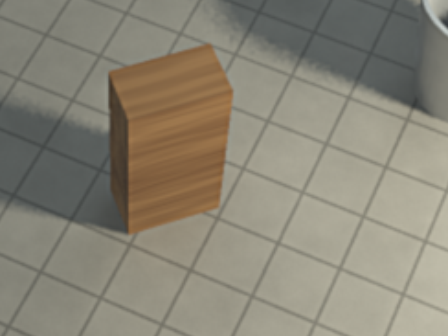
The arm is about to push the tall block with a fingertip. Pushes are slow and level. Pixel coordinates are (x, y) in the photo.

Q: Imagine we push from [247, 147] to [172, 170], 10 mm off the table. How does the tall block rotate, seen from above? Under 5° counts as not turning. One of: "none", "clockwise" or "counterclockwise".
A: counterclockwise
